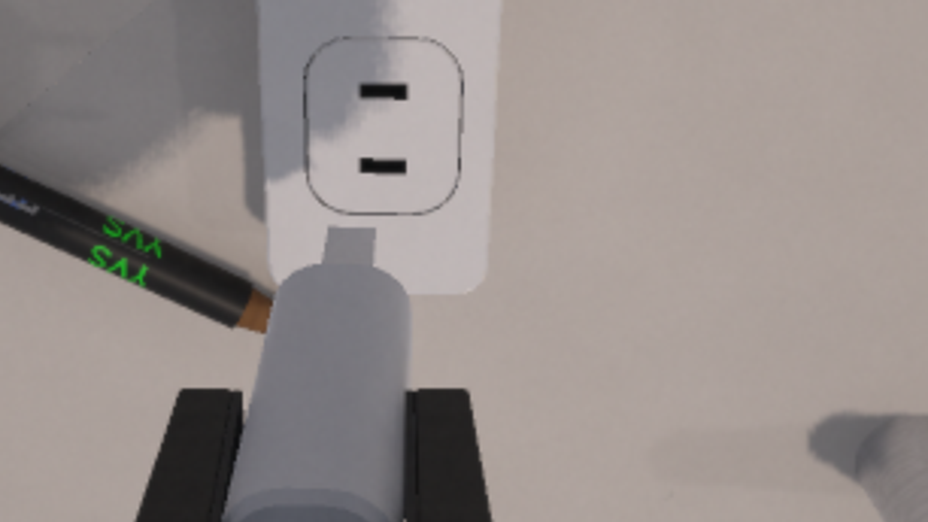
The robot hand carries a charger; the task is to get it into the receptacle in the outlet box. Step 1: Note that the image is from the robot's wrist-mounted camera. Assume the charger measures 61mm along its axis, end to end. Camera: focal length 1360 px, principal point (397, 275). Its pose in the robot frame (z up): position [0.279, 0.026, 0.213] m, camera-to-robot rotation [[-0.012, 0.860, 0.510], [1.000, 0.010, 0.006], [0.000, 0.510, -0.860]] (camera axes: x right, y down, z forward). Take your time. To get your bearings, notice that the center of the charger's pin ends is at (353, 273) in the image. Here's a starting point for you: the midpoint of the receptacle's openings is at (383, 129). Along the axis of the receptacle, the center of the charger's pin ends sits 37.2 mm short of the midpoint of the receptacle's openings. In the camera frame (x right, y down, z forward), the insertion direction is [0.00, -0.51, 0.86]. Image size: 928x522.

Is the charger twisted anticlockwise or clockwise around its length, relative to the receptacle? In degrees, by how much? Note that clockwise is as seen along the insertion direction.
Anticlockwise, 1°
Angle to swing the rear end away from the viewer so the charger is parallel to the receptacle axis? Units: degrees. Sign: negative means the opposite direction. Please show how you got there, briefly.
Tip at (353, 273)
30 mm back along its center line: (335, 403)
If it were straight, that would be at (346, 407)
The difference has a component of 3.7 px toward the viewer
At about 7.13 px/mm, that's 3.7 / 7.13 = 0.5 mm
Its rear end leans asin(0.5 / 30) = 1° that way, so its tip points away from the viewer
Answer: 1
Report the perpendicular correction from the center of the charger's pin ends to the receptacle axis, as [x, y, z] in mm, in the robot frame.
[-3.9, 3.6, 0.0]
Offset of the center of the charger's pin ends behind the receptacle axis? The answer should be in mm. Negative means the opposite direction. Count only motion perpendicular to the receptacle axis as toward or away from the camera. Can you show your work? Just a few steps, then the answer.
Tip at (353, 273), receptacle at (383, 129)
Gap along the axis ≈ 37.2 mm
Pushed straight in, it lands at (360, 152)
Its miss has a component of 23.7 px away from the viewer
Scale that way ≈ 5.85 px/mm
Offset = 23.7 / 5.85 = 4.1 mm
Answer: 4.1
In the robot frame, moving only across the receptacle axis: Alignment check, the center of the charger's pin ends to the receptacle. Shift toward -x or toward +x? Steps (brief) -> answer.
Move to the right ≈ 3.5 mm, along [0.03, 1.00, 0.00]
Move away from the viewer ≈ -4.0 mm, along [1.00, -0.03, 0.00]
x: 3.5 × 0.03 + -4.0 × 1.0 = -3.9 mm
Answer: -x
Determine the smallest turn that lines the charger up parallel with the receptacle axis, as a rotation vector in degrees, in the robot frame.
[-2, 1, 0]
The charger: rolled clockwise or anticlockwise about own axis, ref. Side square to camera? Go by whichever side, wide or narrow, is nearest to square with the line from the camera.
Anticlockwise
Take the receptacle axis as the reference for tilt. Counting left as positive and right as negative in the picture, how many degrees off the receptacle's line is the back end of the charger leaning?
2°
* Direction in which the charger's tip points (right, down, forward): [0.04, -0.49, 0.87]
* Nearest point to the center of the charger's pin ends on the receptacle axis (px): (380, 247)
